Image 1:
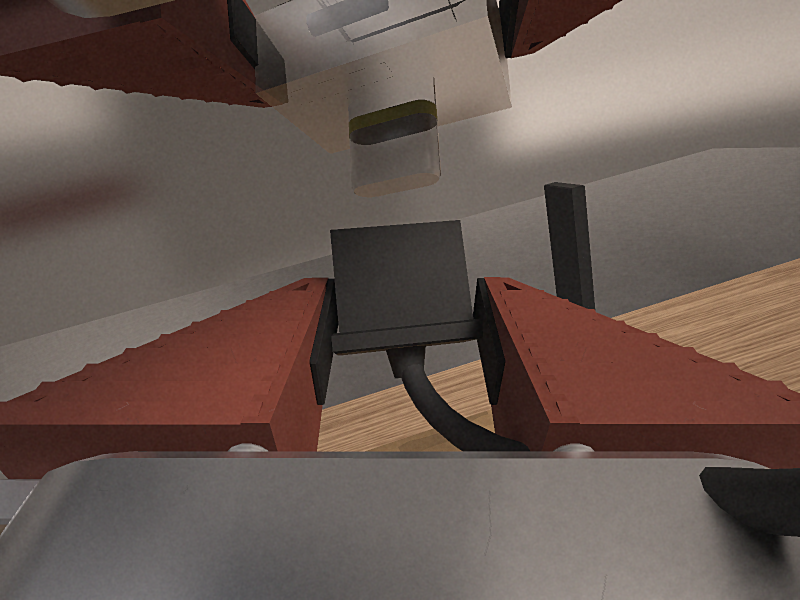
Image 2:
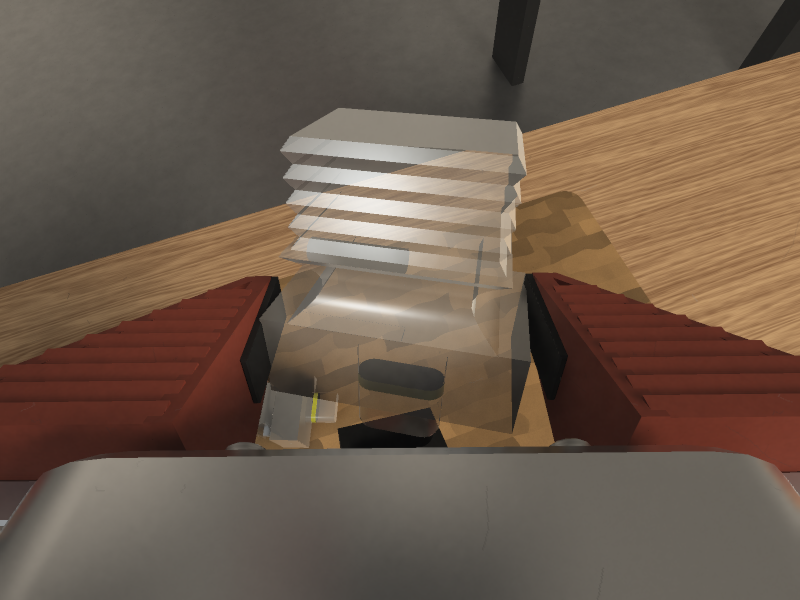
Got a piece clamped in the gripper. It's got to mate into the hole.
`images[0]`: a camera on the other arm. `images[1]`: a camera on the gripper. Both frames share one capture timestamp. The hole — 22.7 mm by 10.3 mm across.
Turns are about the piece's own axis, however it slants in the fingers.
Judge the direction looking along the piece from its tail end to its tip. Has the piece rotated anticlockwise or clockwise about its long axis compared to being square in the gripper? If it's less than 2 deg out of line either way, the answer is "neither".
clockwise

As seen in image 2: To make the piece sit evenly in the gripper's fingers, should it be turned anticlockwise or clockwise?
anticlockwise

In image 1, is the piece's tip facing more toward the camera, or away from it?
toward

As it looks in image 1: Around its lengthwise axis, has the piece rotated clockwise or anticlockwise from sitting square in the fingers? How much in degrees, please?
anticlockwise, 12 deg

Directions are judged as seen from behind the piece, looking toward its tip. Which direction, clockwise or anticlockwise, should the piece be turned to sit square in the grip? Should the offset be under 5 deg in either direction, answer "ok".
anticlockwise
